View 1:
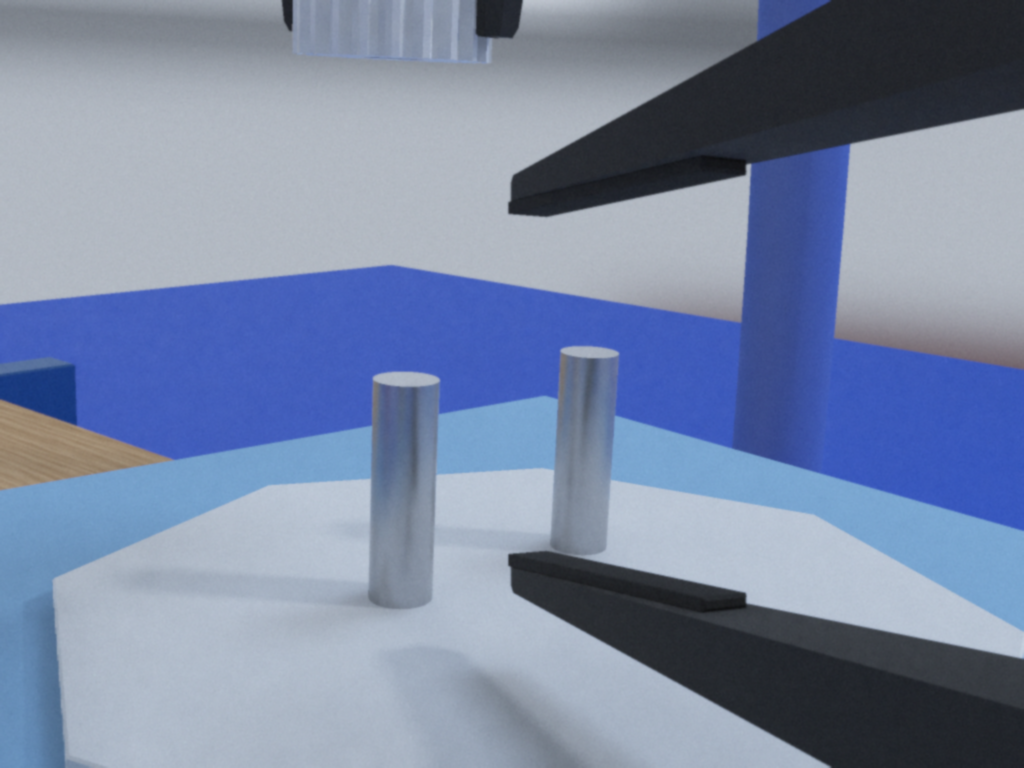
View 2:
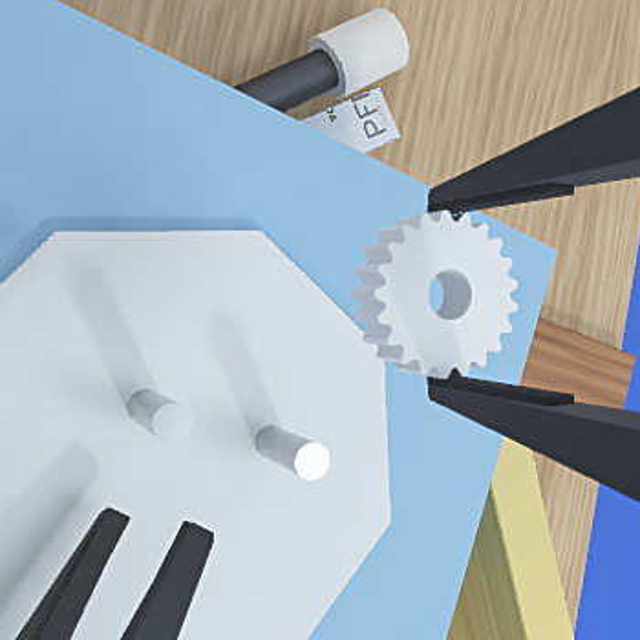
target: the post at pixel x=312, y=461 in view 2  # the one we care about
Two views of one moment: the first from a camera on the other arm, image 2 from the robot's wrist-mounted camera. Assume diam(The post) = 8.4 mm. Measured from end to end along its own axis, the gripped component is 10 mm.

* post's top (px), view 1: [589, 352]
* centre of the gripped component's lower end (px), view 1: [392, 58]
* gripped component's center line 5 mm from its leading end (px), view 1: [393, 24]
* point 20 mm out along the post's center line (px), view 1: [598, 211]
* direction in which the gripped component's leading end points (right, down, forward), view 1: [-0.04, 0.97, 0.22]
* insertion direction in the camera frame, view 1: [-0.04, 0.97, 0.22]
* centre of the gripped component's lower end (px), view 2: [422, 294]
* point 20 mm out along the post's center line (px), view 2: [349, 478]
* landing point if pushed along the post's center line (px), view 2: [337, 294]
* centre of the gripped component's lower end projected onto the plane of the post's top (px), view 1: [386, 315]
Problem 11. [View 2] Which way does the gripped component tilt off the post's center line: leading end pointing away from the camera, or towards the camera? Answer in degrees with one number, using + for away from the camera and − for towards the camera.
0.0
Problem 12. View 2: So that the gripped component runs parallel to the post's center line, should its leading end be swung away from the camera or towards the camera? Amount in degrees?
0.0°
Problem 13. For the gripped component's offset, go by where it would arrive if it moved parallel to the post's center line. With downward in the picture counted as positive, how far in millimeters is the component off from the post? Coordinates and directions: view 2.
-39 mm
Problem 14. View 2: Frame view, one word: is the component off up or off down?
up
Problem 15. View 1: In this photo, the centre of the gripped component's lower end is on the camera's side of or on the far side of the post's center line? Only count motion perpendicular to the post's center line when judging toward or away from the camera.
far side
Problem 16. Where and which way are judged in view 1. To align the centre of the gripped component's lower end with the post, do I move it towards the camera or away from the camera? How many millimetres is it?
towards, 23 mm
